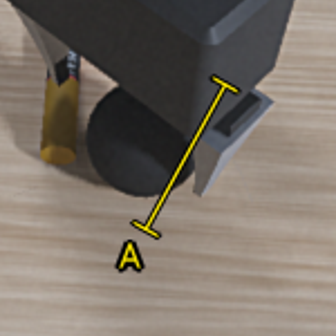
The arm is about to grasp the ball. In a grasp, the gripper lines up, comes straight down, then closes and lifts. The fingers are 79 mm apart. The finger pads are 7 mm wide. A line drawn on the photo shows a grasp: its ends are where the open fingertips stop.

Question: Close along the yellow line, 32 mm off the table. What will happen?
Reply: It slips out as the fingers close.
